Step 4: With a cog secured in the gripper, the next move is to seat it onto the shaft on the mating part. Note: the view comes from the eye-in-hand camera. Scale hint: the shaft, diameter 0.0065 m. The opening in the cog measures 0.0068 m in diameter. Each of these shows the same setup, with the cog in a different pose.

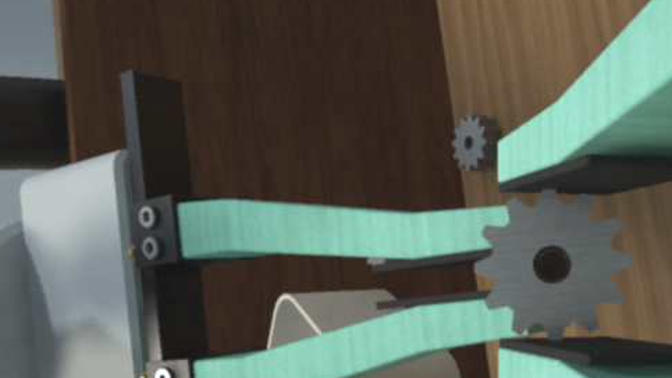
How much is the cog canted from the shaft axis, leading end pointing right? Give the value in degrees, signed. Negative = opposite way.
0

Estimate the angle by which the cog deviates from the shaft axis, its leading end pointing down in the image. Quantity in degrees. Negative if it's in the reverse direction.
0

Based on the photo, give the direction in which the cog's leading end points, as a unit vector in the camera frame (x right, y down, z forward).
[0.17, 0.00, 0.99]

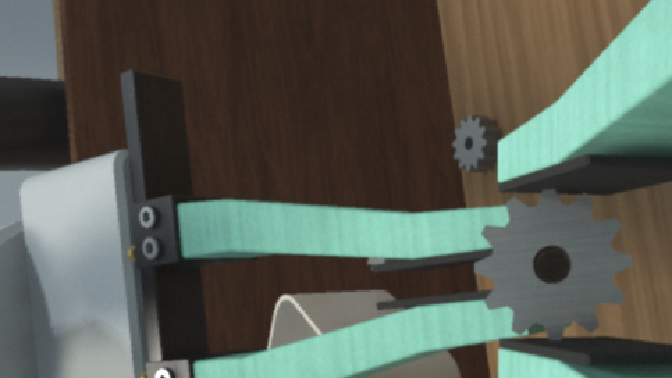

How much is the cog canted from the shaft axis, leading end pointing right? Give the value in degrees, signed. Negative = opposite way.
0

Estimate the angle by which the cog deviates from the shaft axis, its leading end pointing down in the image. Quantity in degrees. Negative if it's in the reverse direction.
0

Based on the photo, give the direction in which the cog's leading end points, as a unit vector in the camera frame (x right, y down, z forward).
[0.17, 0.01, 0.99]

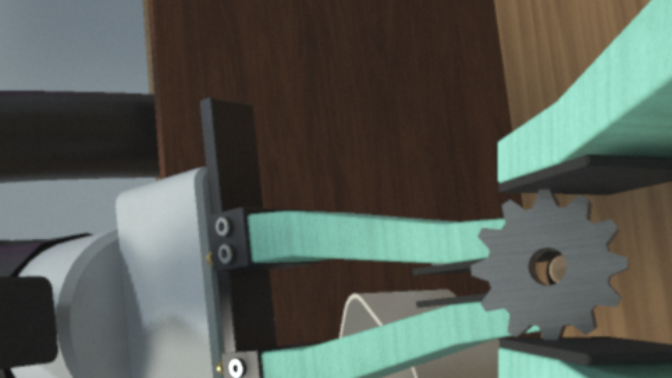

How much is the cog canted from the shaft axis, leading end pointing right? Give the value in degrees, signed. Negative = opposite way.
0

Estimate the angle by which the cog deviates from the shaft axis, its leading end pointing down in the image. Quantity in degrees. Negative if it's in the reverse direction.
0

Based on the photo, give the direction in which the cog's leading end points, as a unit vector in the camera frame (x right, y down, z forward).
[0.27, 0.00, 0.96]

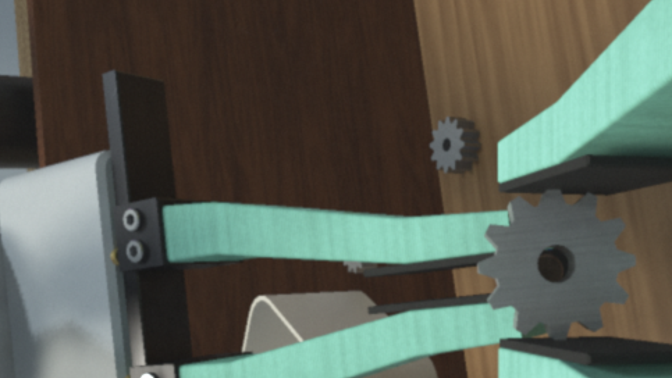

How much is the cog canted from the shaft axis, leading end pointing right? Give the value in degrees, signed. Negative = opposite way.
-4

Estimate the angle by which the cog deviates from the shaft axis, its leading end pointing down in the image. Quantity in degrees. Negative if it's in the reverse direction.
0

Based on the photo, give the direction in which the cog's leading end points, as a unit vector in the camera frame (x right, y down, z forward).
[0.07, 0.00, 1.00]

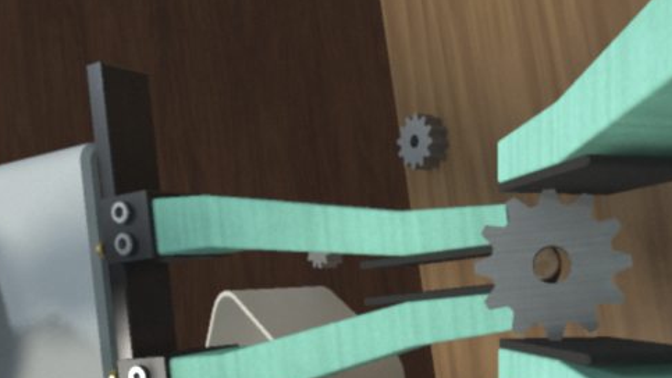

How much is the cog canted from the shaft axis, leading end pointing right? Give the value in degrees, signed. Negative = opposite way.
+6

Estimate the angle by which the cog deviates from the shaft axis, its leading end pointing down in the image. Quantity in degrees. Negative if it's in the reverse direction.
0

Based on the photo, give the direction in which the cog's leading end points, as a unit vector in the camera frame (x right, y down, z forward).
[0.17, 0.00, 0.99]

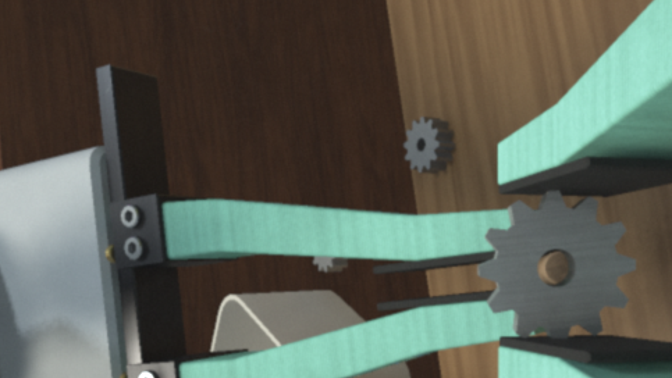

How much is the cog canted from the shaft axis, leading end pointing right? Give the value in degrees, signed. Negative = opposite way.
0

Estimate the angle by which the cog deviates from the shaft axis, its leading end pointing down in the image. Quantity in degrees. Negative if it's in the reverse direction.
-2

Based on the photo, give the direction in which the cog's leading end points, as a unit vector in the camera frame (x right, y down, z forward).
[0.06, -0.04, 1.00]

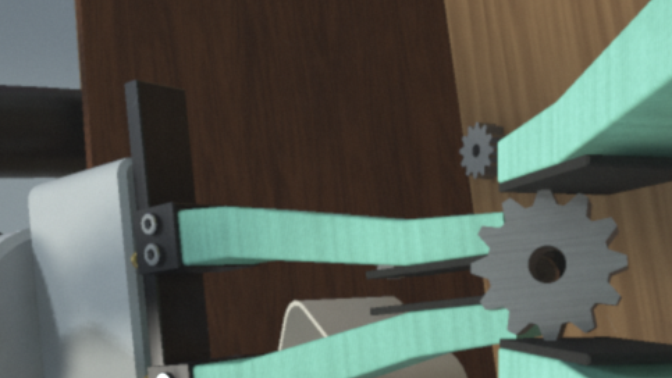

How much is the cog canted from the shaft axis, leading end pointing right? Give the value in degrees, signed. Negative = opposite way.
+5

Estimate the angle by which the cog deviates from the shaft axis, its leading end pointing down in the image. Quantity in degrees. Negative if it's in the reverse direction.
+2

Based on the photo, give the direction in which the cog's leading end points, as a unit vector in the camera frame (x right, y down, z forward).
[0.27, 0.05, 0.96]

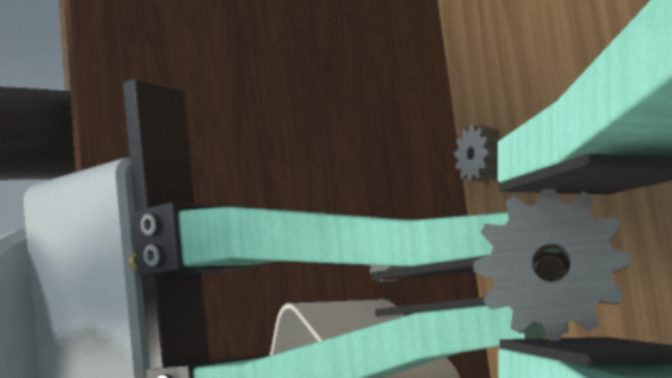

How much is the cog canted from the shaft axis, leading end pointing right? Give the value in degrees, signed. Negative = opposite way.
+1

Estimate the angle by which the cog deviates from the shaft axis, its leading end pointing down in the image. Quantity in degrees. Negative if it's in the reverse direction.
+2

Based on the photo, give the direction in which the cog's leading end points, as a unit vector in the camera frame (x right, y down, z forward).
[0.19, 0.05, 0.98]
